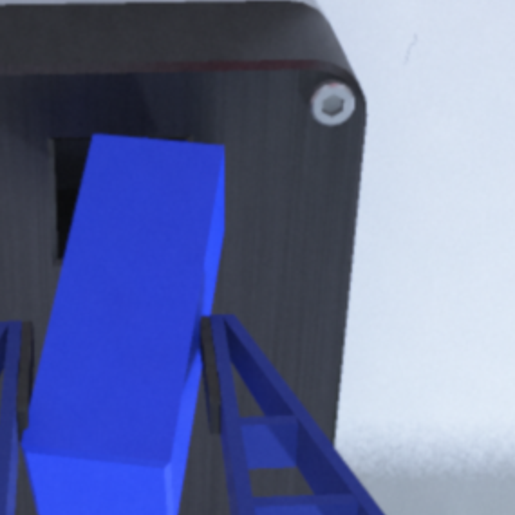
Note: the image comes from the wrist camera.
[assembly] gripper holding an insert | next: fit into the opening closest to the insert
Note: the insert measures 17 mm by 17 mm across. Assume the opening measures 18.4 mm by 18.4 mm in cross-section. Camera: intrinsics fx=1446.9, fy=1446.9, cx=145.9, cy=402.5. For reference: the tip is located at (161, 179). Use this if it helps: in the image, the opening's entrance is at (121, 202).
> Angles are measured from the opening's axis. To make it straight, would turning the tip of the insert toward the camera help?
No
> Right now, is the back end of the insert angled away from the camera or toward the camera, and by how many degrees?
Away from the camera, 23.2 degrees
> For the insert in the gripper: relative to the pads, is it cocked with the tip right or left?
Right
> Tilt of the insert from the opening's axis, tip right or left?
Right
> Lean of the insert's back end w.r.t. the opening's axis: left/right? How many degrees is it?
Left, 15.1°
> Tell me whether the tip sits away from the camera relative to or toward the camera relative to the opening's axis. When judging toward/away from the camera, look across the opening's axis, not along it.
Toward
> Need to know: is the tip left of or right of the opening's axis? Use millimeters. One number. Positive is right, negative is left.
5.9
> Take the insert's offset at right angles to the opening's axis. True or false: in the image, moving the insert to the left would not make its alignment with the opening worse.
True
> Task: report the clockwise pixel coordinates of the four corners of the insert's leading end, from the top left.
(99, 134), (220, 145), (220, 222), (107, 211)
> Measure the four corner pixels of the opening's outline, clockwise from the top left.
(53, 142), (187, 140), (185, 258), (57, 261)
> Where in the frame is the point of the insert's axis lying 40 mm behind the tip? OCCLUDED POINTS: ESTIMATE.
(110, 437)
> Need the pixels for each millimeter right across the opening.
7.1
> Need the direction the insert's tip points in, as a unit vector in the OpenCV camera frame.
[0.16, -0.84, 0.51]
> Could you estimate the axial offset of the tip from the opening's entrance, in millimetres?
8.2 mm
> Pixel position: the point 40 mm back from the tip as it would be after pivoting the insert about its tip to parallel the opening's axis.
(187, 337)
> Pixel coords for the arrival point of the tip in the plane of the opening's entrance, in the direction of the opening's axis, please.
(157, 153)
